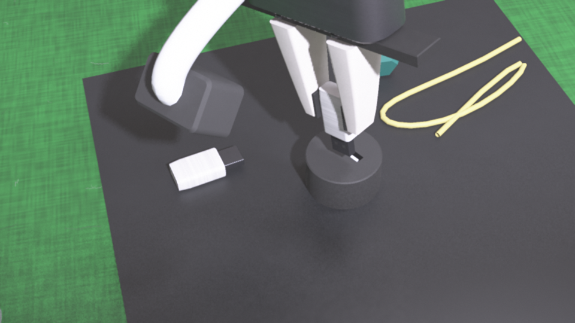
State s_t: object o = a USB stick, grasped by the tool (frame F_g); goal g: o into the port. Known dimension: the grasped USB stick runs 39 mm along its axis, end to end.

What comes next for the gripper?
Swing the USB stick's tail end 7.8° right and 7.8° towards the camera, pivoting on its tip. Twist it 4.0° clockwise, as seen from its tail end. Move the USB stick 4 mm right and 5 mm away from the camera. Then push it straight in.
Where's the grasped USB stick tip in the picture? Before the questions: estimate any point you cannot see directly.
(344, 150)
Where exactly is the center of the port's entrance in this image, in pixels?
(352, 153)
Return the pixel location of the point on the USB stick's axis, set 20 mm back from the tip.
(339, 120)
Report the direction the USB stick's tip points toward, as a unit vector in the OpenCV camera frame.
[0.16, 0.76, 0.64]
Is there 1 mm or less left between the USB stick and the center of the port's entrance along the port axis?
No
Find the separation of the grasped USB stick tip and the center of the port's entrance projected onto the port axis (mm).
8
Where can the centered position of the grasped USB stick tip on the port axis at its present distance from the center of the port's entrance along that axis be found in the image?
(352, 143)
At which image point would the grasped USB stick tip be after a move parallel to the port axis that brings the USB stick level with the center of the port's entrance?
(343, 160)
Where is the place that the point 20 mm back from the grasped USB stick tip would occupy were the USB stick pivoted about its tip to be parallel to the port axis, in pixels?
(344, 124)
